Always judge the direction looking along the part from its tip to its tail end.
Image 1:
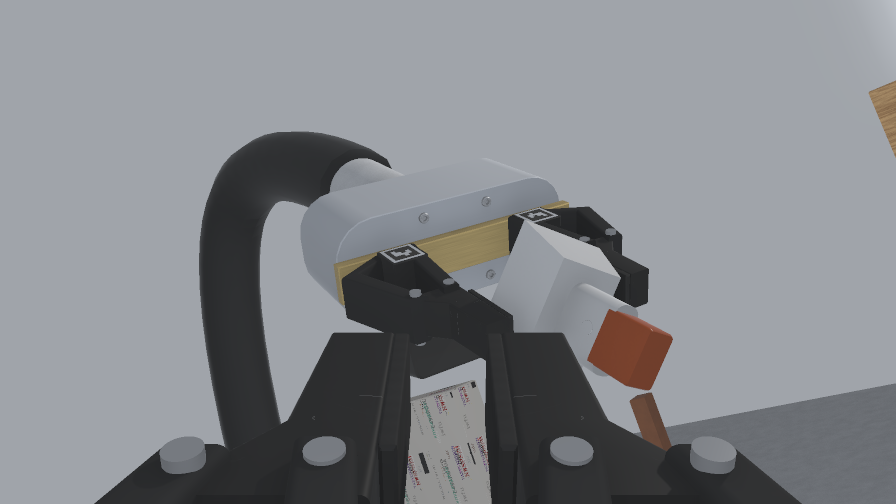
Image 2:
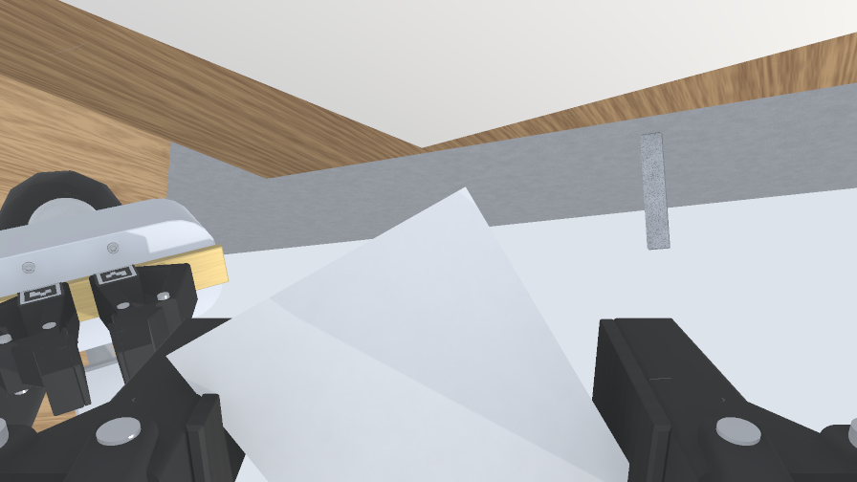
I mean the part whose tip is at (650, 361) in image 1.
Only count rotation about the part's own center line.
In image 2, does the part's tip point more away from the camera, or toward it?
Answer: Away

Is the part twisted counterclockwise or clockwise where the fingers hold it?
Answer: Clockwise
